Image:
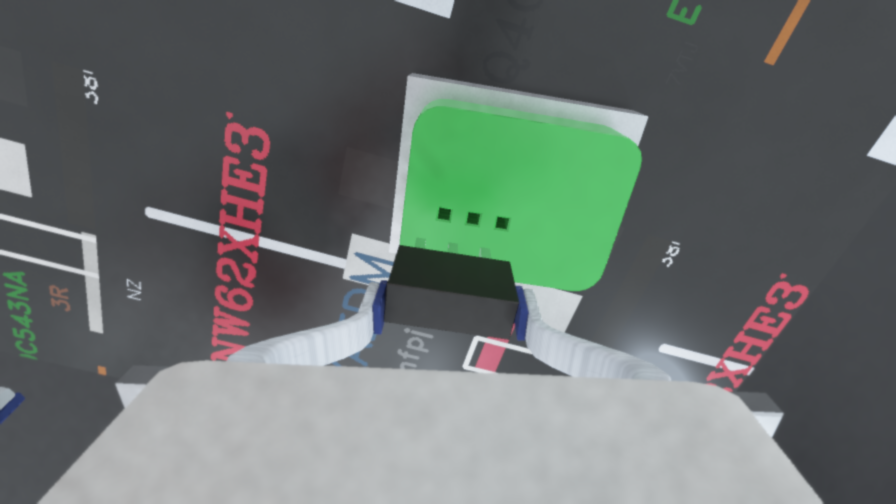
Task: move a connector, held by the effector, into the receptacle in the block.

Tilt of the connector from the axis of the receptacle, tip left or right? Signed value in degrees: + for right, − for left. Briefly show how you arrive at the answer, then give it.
Tip at [452, 247]
30 mm back along its center line: [451, 288]
If it were straight, that would be at [450, 288]
The difference has a component of 0.1 px right
At about 3.22 px/mm, that's 0.1 / 3.22 = 0.0 mm
Its rear end leans asin(0.0 / 30) = 0° that way
Answer: 0
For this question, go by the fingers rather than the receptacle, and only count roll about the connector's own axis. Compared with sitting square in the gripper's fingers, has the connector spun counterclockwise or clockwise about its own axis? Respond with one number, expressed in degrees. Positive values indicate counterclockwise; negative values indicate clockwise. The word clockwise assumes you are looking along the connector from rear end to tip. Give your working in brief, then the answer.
Across its tip, its midline runs from [415, 241] to [489, 252]
Square in the fingers, that would run from [415, 245] to [489, 248]
So it's rolled about 7° clockwise
Answer: -7
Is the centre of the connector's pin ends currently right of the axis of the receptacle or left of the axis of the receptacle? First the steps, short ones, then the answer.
Tip at [452, 247], receptacle at [473, 219]
Gap along the axis ≈ 18.8 mm
Pushed straight in, it lands at [453, 227]
Its miss has a component of 20.0 px left
Scale that way ≈ 2.44 px/mm
Offset = 20.0 / 2.44 = 8.2 mm
Answer: Left
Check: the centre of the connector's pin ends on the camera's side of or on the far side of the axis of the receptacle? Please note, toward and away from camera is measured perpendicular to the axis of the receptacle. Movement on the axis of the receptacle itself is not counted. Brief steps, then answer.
Tip at [452, 247], receptacle at [473, 219]
Gap along the axis ≈ 18.8 mm
Pushed straight in, it lands at [453, 227]
Its miss has a component of 8.4 px away from the camera
Scale that way ≈ 2.27 px/mm
Offset = 8.4 / 2.27 = 3.7 mm
Answer: Far side
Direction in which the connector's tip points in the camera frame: [0.03, -0.43, 0.90]
